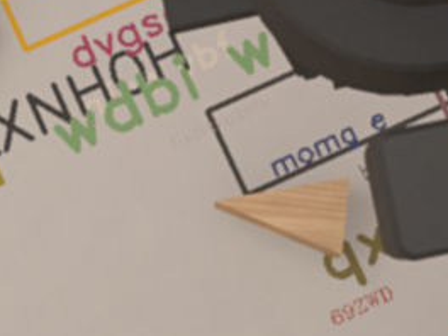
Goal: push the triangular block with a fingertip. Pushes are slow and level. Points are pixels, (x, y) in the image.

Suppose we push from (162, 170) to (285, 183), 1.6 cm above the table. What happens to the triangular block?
It slides along with almost no turn.
